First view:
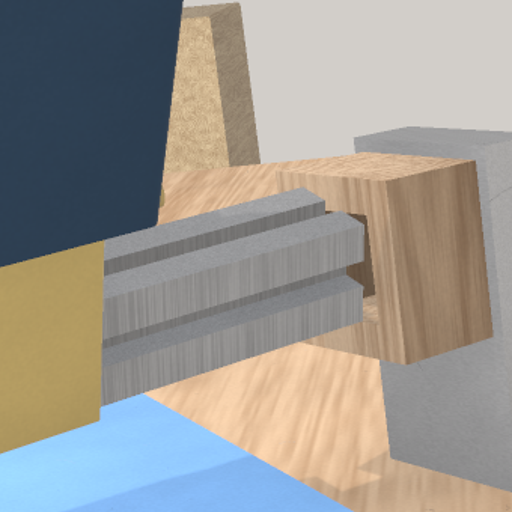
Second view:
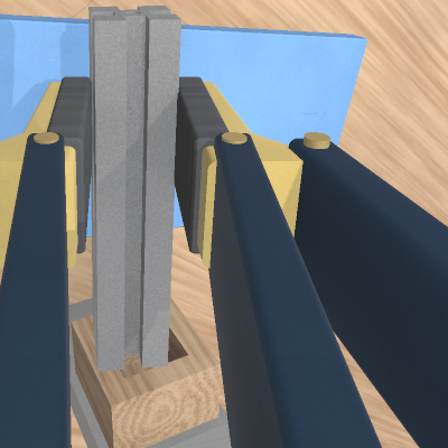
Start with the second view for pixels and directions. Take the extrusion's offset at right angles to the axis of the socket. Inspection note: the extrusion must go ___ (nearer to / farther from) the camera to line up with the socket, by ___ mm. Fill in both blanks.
Farther from, 6.2 mm
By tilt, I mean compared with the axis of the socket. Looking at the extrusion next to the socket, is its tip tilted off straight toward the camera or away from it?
Its tip is tilted off toward the camera.
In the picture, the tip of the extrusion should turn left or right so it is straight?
right
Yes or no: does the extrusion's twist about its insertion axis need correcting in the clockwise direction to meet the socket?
No
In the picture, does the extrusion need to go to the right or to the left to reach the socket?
It needs to go to the right.
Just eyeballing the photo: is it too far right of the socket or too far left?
It's too far left.
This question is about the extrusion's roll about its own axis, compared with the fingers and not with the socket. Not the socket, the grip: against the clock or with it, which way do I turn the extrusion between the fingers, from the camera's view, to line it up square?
with
